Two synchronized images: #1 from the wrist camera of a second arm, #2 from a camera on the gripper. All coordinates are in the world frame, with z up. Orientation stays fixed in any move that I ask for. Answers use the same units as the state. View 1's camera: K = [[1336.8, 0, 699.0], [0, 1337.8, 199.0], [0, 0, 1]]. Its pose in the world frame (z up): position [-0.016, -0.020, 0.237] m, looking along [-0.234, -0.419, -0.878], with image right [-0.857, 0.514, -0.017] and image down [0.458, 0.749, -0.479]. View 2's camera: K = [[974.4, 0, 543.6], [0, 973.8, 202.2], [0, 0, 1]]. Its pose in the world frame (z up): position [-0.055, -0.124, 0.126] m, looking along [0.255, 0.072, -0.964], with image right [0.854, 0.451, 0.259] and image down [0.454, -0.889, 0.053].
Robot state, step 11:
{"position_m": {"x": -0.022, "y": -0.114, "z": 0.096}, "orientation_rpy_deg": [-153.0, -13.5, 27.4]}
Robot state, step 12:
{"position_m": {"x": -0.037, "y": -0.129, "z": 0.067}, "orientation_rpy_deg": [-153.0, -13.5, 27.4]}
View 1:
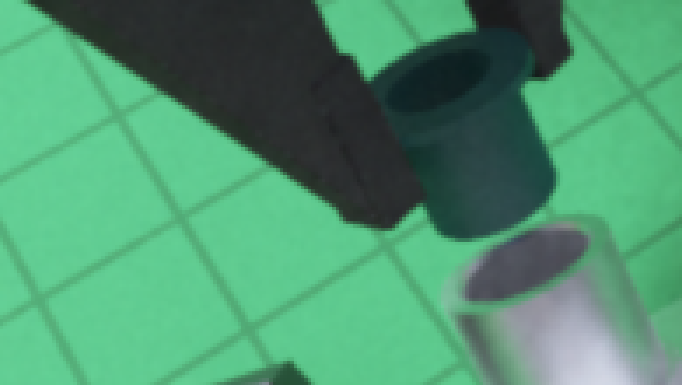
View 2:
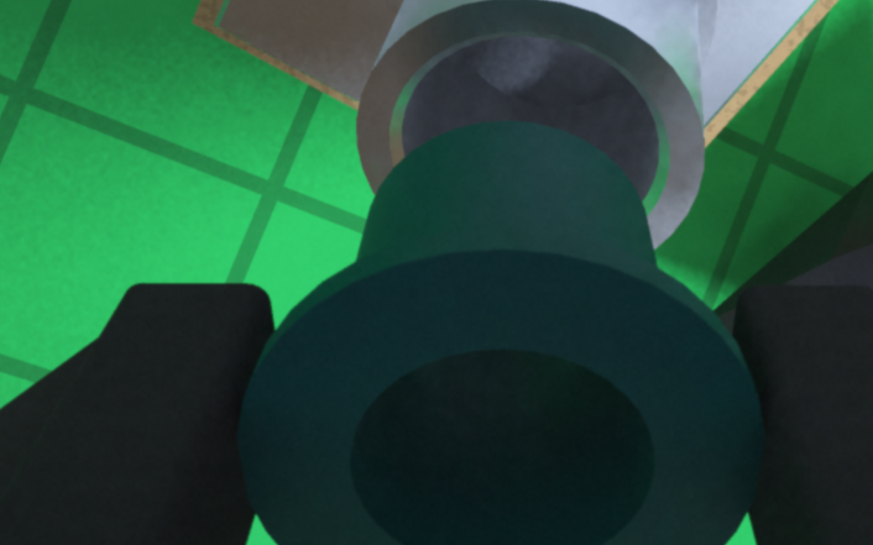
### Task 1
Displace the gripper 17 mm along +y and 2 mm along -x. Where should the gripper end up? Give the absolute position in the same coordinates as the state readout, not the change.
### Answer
{"x": -0.039, "y": -0.112, "z": 0.067}

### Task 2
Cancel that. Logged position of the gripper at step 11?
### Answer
{"x": -0.022, "y": -0.114, "z": 0.096}

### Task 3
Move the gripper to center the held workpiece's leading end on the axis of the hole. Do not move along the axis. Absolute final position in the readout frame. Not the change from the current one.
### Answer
{"x": -0.037, "y": -0.129, "z": 0.067}
